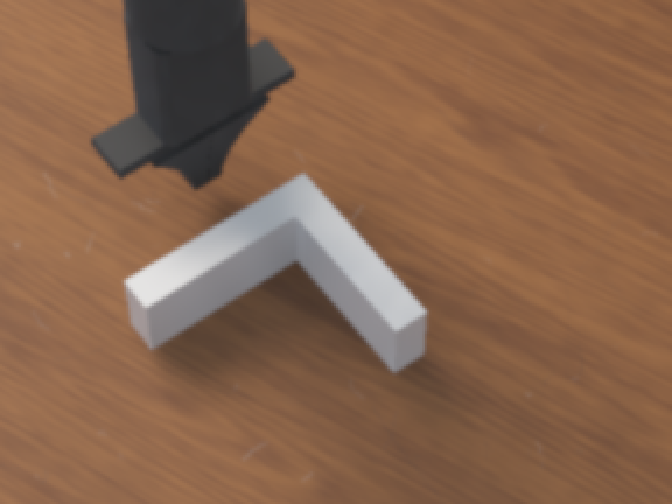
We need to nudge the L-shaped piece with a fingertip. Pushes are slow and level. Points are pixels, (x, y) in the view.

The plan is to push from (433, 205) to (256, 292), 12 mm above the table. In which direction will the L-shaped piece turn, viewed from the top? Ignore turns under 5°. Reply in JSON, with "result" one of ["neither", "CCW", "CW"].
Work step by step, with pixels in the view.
In the view, it goes mostly left.
The center of mass is at (285, 271). Projected to the push's height, it's at (285, 277).
The push's line passes through the center of mass.
Pushing left, through the center of mass, slides it with almost no turn.
Answer: {"result": "neither"}
